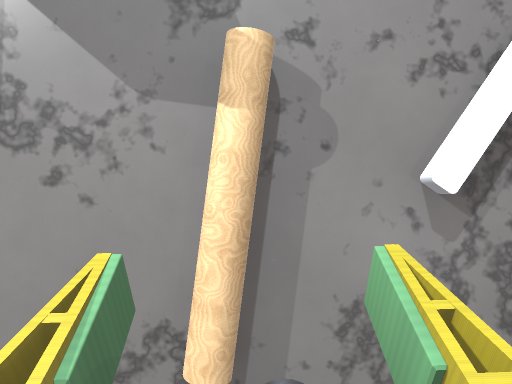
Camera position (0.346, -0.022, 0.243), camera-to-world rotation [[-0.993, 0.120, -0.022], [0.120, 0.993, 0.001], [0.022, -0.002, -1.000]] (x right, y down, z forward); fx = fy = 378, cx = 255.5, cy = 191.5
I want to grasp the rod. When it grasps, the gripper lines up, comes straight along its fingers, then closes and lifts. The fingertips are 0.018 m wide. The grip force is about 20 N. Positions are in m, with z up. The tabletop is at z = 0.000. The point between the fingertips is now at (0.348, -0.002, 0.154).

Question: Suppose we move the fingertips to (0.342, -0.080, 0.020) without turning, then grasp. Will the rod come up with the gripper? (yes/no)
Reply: yes
